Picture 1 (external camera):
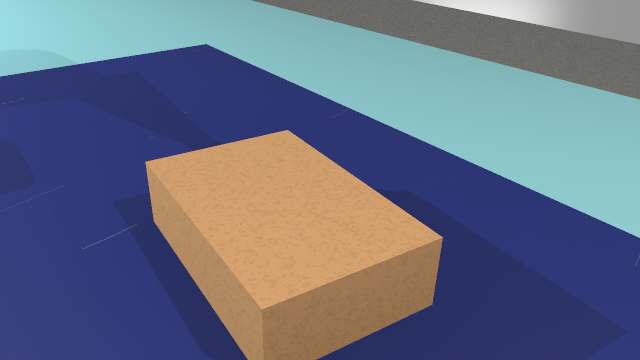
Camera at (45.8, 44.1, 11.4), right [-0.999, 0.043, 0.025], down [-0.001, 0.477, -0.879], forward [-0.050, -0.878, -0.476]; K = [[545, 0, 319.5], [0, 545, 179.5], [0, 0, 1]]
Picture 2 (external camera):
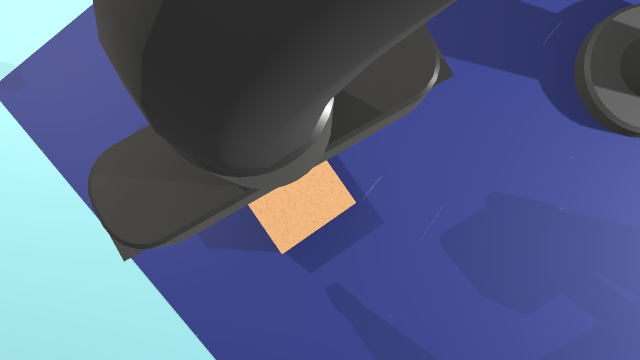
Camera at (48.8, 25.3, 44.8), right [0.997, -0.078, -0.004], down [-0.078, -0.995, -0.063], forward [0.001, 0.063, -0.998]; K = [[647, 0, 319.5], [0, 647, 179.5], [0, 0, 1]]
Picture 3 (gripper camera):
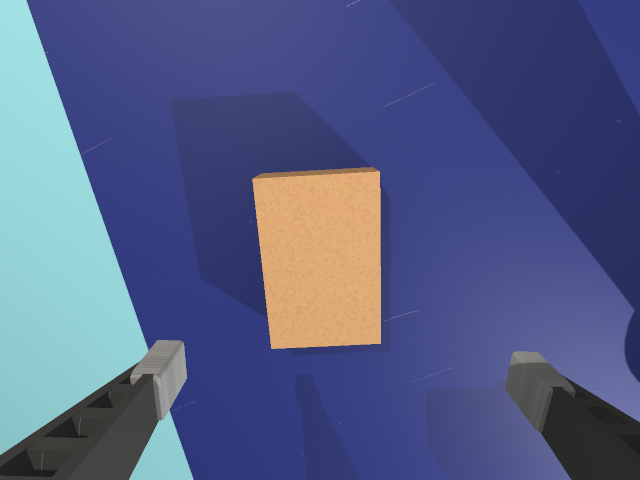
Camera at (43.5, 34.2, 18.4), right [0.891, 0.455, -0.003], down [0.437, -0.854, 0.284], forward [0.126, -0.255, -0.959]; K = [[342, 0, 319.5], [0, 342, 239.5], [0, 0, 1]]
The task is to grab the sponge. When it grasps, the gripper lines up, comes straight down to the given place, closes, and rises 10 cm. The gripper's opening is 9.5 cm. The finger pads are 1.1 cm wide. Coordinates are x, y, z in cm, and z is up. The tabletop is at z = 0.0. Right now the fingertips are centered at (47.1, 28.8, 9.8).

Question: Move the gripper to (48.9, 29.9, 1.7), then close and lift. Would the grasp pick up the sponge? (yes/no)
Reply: no
